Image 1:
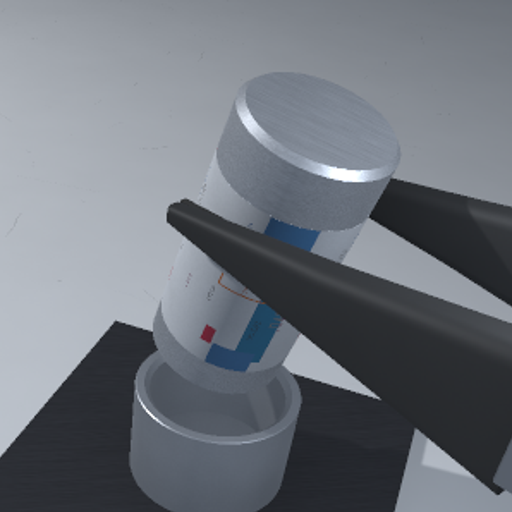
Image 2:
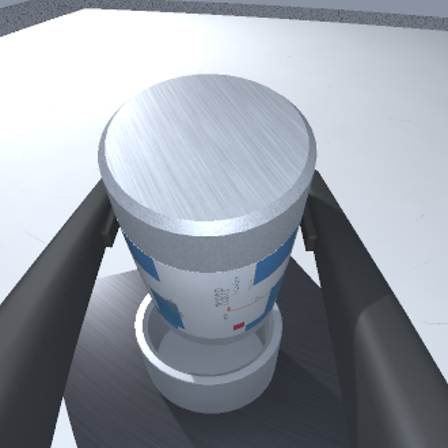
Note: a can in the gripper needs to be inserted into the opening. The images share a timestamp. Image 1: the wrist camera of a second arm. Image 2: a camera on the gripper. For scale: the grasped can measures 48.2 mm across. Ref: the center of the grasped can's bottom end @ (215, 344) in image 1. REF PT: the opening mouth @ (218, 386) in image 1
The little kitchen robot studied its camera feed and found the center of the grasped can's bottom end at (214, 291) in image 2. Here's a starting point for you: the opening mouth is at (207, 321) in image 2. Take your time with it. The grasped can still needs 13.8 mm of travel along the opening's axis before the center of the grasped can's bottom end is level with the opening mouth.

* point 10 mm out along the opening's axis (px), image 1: (221, 364)
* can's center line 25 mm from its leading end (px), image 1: (239, 295)
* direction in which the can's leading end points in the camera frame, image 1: [-0.25, 0.60, 0.76]
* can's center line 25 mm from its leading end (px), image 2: (213, 266)
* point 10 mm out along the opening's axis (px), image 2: (206, 308)
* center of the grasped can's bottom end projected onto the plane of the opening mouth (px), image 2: (215, 309)
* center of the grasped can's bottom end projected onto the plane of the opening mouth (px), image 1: (211, 374)
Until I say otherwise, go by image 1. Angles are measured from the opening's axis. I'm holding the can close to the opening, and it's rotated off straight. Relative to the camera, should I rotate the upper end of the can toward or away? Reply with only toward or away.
away
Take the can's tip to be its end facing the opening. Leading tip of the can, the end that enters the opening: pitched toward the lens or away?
Away
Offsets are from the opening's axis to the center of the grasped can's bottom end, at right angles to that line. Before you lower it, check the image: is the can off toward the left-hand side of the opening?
Yes
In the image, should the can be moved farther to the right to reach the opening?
Yes
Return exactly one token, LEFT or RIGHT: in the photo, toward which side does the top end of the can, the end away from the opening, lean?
RIGHT
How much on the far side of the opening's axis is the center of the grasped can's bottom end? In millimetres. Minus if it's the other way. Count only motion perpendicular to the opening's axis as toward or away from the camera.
6.4
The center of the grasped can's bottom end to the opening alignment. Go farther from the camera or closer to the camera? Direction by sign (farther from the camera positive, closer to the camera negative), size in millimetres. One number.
-6.4
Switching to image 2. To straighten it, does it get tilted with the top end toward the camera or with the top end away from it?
Top away
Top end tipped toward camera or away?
toward
